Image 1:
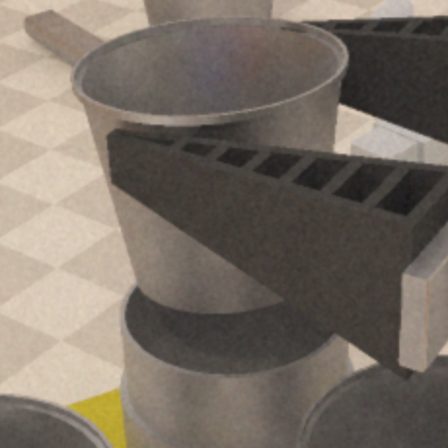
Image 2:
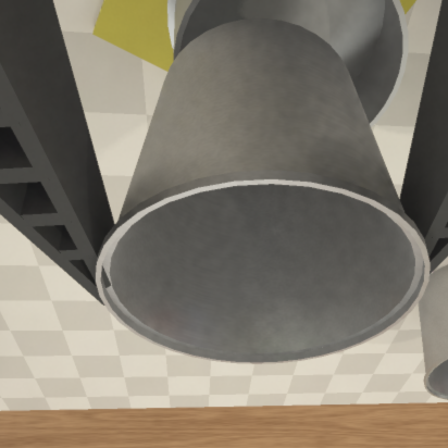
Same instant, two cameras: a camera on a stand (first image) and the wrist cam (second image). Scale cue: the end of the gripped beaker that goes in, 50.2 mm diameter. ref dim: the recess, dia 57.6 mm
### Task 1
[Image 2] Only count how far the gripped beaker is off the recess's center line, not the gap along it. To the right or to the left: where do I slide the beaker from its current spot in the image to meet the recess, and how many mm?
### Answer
To the right, 10 mm
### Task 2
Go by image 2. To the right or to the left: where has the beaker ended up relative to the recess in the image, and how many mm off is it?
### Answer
To the left, 10 mm
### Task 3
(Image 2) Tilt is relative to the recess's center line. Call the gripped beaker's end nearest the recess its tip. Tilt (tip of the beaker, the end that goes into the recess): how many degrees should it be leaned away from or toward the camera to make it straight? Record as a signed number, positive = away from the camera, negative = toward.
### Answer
4°
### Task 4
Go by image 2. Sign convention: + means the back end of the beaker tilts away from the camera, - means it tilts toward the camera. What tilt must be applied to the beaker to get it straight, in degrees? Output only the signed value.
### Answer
-4
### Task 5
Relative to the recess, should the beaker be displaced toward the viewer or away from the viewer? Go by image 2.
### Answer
Toward the viewer
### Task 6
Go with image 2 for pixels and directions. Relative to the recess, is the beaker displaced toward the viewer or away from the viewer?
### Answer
Away from the viewer
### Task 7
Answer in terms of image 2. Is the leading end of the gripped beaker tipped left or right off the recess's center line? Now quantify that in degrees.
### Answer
right, 3°
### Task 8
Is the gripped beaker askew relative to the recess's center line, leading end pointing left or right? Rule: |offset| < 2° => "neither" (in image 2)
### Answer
right
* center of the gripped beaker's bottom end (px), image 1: [228, 265]
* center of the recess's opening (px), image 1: [234, 307]
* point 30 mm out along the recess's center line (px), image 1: [229, 209]
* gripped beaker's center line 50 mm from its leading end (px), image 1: [211, 90]
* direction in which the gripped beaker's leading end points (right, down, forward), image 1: [0.06, 0.86, 0.51]
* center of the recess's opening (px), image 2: [290, 73]
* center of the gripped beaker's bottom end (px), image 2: [257, 112]
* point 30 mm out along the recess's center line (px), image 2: [303, 148]
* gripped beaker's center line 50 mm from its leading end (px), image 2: [261, 267]
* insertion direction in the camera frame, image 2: [-0.07, -0.83, 0.55]
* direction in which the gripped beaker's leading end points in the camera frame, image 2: [-0.02, -0.88, 0.48]
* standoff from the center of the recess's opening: 6 mm
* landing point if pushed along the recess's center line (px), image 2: [256, 98]
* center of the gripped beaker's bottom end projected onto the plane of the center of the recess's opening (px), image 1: [229, 283]
